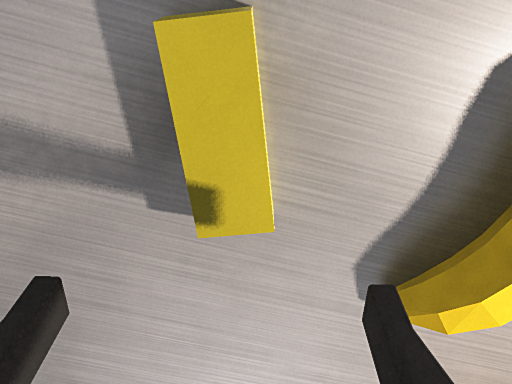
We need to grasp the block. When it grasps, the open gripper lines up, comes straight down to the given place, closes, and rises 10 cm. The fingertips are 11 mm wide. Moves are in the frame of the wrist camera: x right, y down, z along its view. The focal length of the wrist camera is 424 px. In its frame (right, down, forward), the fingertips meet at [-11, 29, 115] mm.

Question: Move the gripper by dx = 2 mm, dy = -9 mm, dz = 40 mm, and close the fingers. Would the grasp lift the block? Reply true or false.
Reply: false

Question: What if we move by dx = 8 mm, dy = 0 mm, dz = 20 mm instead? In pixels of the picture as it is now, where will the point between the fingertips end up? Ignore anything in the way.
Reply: [245, 283]

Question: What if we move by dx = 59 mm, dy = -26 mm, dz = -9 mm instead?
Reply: [448, 205]

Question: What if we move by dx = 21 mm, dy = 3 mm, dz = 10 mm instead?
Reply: [288, 301]

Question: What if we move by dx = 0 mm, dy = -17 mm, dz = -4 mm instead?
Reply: [213, 236]
